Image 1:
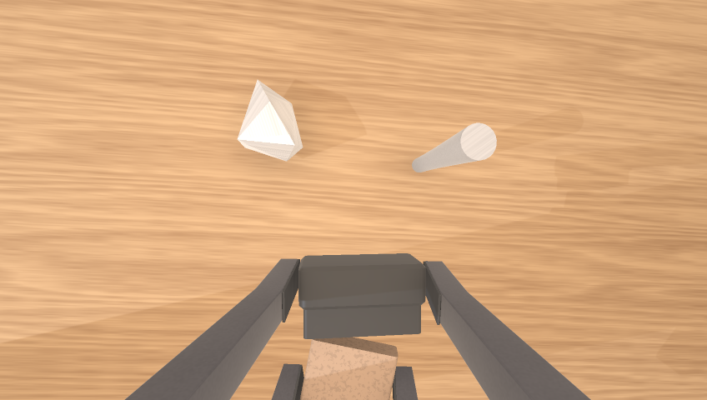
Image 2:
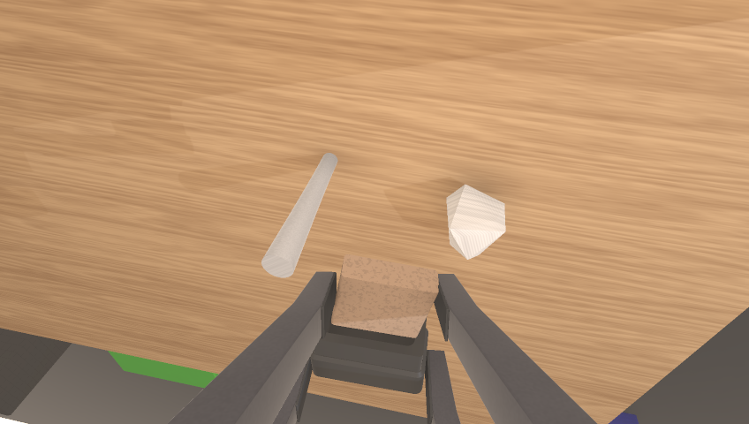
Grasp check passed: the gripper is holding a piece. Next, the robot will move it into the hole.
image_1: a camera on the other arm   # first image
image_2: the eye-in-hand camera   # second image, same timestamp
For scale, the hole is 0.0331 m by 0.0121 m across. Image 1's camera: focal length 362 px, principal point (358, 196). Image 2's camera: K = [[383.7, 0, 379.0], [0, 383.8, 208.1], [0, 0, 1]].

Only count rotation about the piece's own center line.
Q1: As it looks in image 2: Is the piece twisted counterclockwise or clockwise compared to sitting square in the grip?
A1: clockwise
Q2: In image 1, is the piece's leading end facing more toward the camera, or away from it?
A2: toward
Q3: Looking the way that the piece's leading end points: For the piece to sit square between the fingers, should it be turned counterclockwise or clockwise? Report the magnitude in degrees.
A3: counterclockwise, 2°
